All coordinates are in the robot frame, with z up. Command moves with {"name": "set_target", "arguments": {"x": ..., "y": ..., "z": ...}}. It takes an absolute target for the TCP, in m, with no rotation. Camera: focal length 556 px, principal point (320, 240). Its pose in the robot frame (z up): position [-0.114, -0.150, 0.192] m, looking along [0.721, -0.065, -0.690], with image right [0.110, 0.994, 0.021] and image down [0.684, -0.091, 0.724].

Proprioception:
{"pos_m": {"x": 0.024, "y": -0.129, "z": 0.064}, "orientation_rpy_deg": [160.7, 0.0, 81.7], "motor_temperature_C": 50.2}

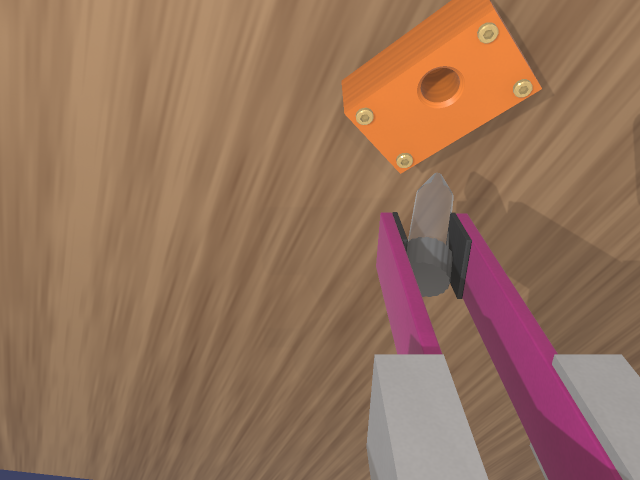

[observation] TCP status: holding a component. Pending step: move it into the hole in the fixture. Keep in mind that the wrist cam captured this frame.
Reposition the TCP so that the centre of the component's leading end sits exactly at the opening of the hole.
{"name": "set_target", "arguments": {"x": 0.000, "y": -0.125, "z": 0.043}}

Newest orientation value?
[160.7, 0.0, 81.7]
